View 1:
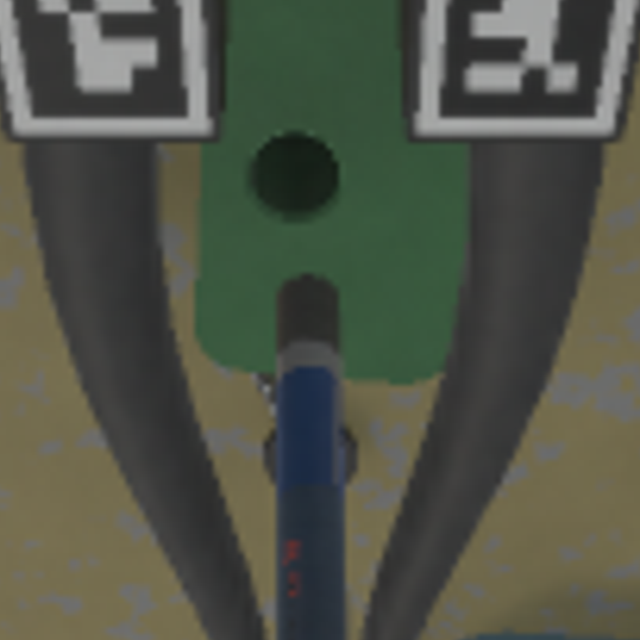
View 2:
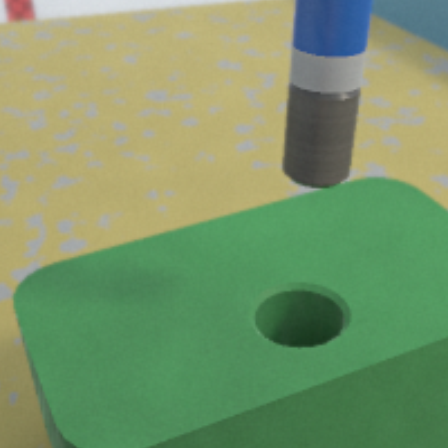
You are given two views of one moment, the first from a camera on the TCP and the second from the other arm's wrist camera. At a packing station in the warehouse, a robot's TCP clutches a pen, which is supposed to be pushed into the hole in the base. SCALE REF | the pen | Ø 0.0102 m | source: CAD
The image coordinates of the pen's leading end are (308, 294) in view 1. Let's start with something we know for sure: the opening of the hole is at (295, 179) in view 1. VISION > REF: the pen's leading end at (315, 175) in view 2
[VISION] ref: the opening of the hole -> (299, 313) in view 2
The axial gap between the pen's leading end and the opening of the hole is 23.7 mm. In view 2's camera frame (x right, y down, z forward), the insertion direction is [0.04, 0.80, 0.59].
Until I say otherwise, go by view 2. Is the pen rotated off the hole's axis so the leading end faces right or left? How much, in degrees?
left, 4°
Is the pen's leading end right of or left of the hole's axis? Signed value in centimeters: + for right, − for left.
+0.2
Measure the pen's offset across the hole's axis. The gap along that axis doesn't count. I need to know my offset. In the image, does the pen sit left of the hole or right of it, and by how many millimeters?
Right of it, 2 mm
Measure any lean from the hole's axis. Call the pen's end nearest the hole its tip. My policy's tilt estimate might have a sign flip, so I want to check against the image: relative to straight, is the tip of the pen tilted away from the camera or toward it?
The tip is tilted toward the camera.
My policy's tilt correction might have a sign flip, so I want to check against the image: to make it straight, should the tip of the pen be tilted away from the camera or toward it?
The tip should be tilted away from the camera.
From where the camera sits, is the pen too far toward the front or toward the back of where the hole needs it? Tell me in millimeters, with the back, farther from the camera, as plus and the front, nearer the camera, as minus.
+4 mm
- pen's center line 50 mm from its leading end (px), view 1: (311, 546)
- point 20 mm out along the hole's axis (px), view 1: (294, 258)
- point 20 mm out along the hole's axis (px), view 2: (301, 210)
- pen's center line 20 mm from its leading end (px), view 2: (329, 44)
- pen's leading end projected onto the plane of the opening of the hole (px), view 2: (311, 298)
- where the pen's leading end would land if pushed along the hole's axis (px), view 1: (308, 200)
